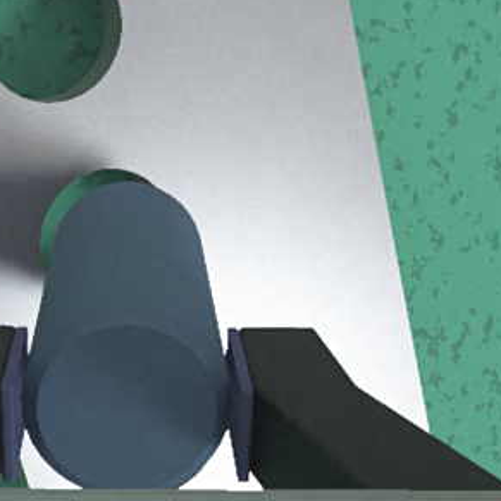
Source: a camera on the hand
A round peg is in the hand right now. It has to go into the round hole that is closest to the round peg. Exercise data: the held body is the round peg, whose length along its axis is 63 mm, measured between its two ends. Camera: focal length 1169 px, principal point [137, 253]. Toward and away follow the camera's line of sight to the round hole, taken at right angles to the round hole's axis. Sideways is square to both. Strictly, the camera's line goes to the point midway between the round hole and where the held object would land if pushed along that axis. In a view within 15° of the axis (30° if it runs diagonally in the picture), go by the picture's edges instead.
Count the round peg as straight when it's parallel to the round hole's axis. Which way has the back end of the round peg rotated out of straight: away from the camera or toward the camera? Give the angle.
Toward the camera, 18°

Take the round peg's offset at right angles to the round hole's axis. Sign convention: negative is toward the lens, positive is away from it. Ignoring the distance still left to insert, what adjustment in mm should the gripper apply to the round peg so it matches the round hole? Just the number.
-0.7

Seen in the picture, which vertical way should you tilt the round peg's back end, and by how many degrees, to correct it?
Up, 15°

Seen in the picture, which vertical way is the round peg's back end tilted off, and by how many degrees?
Down, 15°
